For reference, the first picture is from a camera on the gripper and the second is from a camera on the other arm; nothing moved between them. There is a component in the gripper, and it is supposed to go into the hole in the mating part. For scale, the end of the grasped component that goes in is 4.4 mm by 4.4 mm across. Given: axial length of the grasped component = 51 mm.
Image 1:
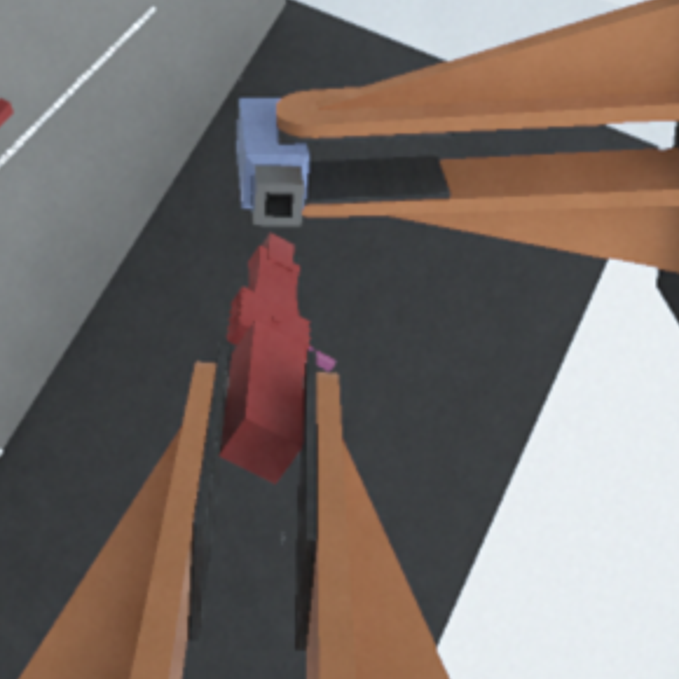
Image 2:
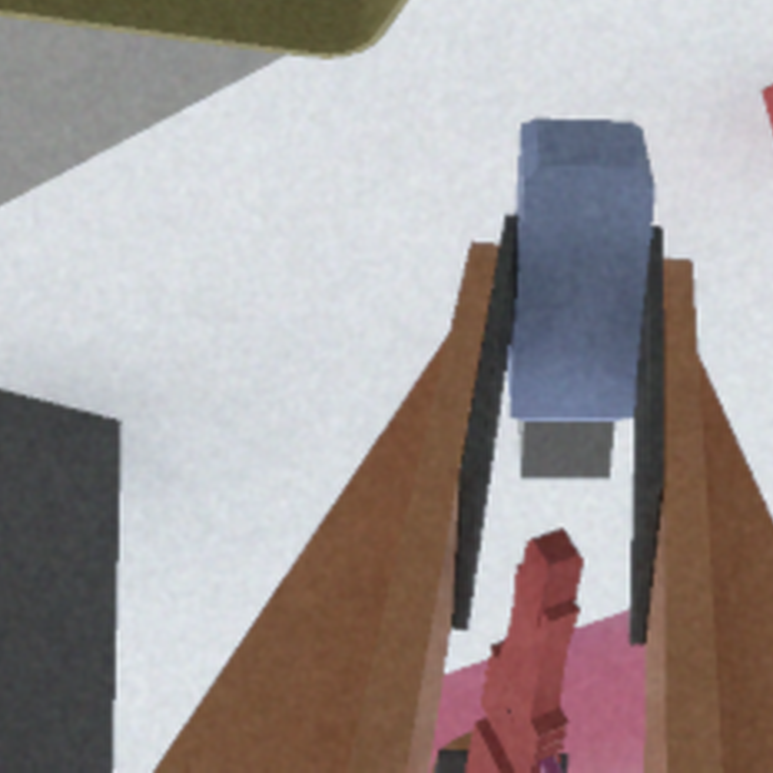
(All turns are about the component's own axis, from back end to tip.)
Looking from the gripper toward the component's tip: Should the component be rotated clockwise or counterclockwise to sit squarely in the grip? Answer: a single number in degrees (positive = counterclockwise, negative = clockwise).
27

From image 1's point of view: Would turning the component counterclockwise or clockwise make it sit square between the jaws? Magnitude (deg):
27° counterclockwise

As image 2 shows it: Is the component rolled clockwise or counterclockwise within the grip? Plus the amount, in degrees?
27° counterclockwise
